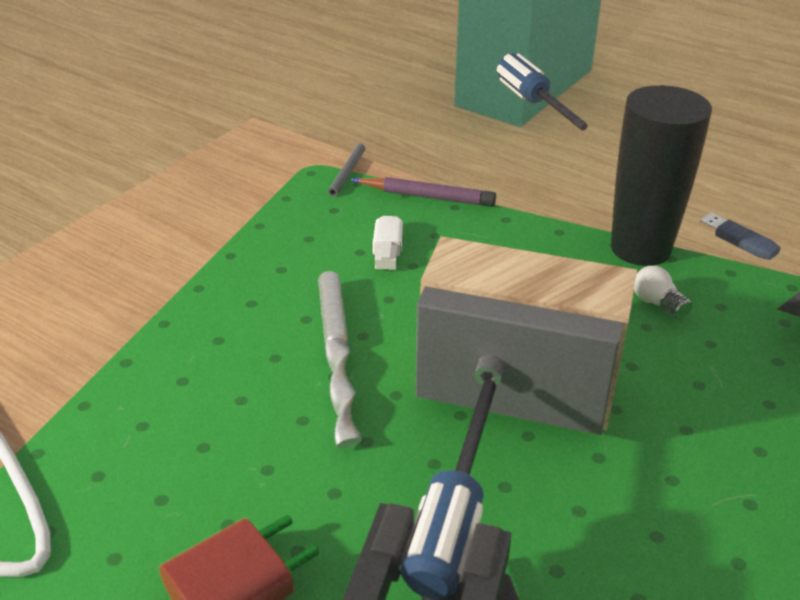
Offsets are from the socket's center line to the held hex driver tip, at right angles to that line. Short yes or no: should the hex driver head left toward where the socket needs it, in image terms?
Yes
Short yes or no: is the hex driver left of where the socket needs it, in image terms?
No
